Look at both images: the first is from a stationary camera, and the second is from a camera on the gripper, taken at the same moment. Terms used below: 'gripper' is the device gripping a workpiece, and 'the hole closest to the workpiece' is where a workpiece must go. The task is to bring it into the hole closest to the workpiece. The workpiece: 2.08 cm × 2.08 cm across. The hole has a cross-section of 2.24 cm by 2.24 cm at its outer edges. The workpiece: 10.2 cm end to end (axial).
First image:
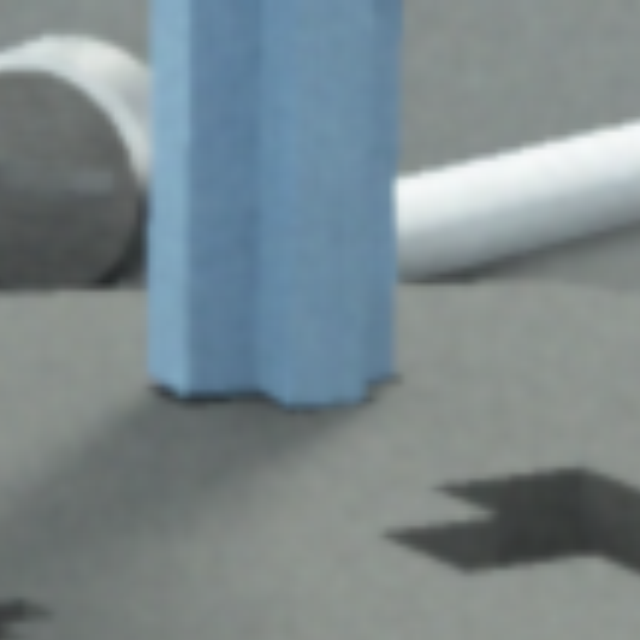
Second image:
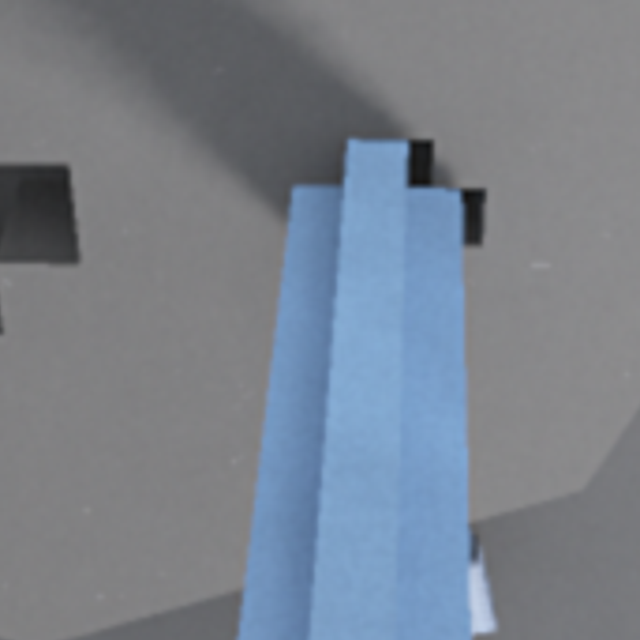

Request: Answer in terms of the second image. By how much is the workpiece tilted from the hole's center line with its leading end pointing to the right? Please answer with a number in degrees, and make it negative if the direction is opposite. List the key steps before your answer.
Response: Leading end at (376, 207)
50 mm back along its center line: (363, 488)
If it were straight, that would be at (379, 474)
The difference has a component of 17.2 px to the left
At about 9.87 px/mm, that's 17.2 / 9.87 = 1.7 mm
Its back end leans asin(1.7 / 50) = 2° that way, so its leading end points to the right
=> 2

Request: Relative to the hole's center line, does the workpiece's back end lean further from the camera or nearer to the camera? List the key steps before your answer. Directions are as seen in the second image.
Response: If it were straight, the workpiece would be seen about 32° from end-on
It's seen about 34° from end-on
Its back end leans 34 - 32 = 2° further from the camera, so its leading end points nearer to the camera
=> further

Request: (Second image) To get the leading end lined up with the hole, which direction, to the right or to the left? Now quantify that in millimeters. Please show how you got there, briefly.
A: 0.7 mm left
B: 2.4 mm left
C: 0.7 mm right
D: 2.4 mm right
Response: Leading end at (376, 207), hole at (396, 217)
Gap along the axis ≈ 0.6 mm
Pushed straight in, it lands at (376, 205)
Its miss has a component of 19.2 px to the left
Scale that way ≈ 7.91 px/mm
Offset = 19.2 / 7.91 = 2.4 mm
=> D

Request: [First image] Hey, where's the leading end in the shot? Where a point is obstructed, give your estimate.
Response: (271, 384)

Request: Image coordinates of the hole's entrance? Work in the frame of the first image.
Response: (276, 383)

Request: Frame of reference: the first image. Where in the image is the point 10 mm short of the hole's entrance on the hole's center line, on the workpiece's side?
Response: (272, 272)

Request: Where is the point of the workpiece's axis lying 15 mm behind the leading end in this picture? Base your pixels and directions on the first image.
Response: (274, 216)

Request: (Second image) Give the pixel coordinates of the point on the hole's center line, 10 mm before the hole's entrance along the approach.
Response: (397, 261)

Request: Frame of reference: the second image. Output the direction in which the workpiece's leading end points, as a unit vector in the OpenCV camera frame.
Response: [0.05, -0.62, 0.78]

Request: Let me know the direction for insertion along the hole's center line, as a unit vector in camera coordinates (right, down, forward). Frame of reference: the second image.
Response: [0.02, -0.59, 0.80]

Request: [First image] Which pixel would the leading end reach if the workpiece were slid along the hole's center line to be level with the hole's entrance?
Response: (272, 391)

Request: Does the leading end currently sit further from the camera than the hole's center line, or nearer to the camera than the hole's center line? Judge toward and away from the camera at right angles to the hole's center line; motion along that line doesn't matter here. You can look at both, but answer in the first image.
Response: nearer

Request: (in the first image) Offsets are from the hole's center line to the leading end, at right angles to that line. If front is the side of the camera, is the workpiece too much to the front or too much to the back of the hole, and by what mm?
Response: Too much to the front, 3.0 mm.
